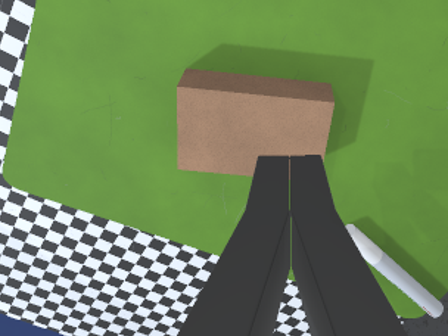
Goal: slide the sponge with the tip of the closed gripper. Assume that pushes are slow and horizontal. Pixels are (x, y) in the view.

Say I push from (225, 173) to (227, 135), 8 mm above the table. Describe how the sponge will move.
It slides, and turns clockwise by about 15° (seen from above).
